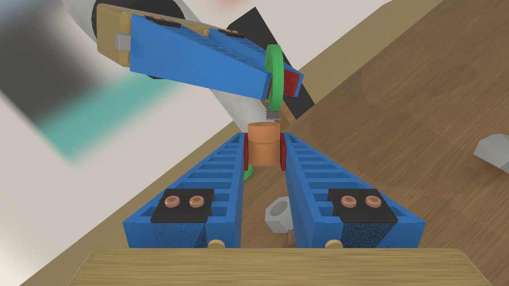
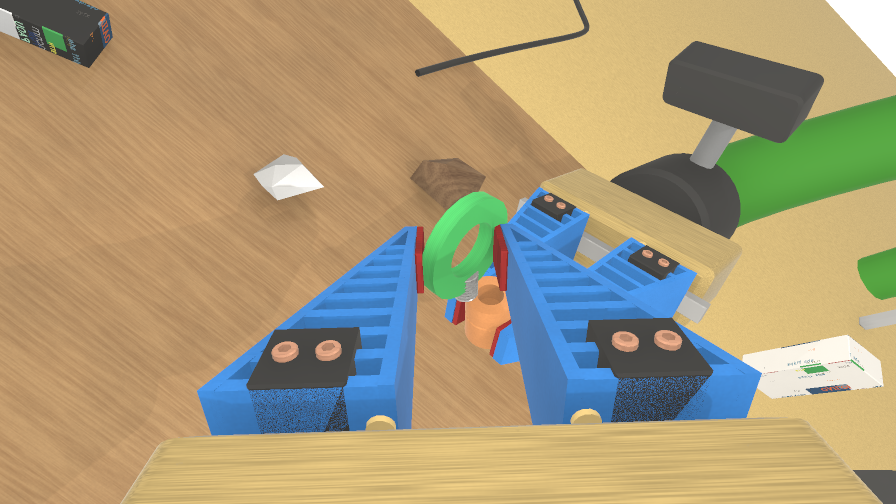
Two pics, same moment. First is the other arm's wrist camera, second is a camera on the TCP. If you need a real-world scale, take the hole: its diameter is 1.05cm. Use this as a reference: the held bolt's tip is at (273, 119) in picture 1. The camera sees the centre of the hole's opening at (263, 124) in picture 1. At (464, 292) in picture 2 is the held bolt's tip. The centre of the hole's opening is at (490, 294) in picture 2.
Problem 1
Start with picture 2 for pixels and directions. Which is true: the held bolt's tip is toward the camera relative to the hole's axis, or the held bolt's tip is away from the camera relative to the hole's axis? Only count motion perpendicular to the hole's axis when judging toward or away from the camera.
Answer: Toward
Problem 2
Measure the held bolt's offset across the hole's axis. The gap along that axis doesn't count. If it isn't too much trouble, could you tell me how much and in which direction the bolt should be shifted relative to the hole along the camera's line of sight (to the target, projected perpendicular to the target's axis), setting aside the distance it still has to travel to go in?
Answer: 1 mm away from the camera
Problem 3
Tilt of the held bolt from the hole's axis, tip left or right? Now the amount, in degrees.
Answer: 0°
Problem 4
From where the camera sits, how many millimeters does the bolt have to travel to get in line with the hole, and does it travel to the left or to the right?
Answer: 10 mm, to the right
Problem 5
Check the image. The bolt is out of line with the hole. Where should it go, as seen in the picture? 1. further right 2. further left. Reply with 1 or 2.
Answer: 1
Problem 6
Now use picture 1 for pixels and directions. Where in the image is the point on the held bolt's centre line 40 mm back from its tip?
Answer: (273, 52)
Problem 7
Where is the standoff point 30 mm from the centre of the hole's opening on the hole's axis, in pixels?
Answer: (263, 72)
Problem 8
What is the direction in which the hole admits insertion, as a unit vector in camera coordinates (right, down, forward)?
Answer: [0.02, 0.98, 0.21]
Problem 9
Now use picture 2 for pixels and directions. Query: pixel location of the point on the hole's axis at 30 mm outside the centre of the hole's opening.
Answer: (495, 238)
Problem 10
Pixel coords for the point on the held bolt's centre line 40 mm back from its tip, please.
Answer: (466, 213)
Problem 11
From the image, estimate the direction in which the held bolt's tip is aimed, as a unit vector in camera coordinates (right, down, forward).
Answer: [0.01, 0.71, 0.70]
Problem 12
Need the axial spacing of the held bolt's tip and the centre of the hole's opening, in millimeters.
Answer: 2 mm
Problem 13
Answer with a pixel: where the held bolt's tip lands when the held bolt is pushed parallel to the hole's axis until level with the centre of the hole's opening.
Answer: (464, 296)
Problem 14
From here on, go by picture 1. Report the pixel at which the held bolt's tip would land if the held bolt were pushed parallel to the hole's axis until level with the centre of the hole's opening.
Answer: (273, 122)
